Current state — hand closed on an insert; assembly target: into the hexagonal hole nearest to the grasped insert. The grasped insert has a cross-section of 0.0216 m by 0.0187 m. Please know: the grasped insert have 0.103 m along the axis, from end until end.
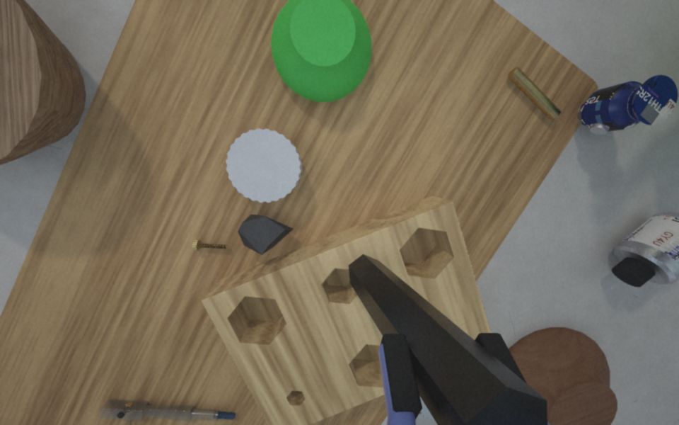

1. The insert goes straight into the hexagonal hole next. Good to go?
Not yet. Tilt the insert's rear end 7° left and 3° farther from the camera, pivoting on its leading end. Roll it 16° counterclockwise, as seen from its rear end. Move the insert 15 mm left and 6 mm farther from the camera. Then push it straight in.
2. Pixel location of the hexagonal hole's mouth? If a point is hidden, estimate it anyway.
x=342, y=287
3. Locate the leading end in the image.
x=364, y=271
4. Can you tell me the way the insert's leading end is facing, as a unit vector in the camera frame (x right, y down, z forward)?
[-0.18, -0.10, 0.98]
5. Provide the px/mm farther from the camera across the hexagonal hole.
1.5
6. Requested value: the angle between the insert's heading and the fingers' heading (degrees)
32°
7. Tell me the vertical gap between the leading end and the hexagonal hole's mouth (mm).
3 mm
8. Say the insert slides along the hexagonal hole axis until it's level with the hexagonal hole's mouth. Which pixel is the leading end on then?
x=363, y=269
